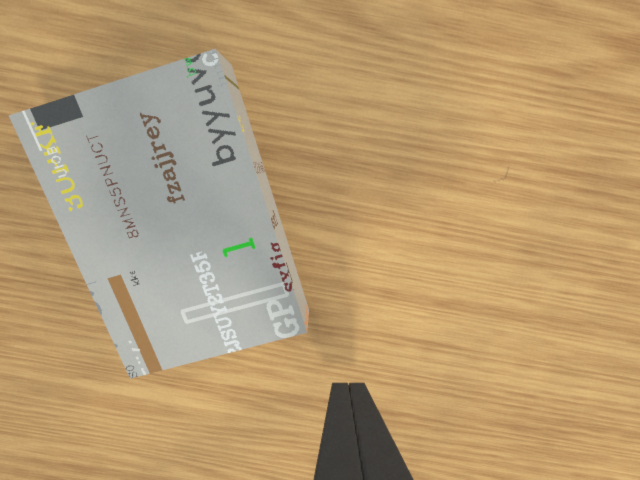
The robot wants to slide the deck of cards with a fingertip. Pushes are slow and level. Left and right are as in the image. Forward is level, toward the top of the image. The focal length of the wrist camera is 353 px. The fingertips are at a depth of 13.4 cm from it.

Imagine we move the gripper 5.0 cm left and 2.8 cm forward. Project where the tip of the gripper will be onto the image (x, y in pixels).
(209, 326)

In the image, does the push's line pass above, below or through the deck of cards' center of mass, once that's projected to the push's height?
Below it

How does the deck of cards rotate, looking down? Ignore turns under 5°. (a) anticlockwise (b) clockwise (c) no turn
b

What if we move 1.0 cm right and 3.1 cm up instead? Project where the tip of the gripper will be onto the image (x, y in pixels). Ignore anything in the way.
(390, 465)
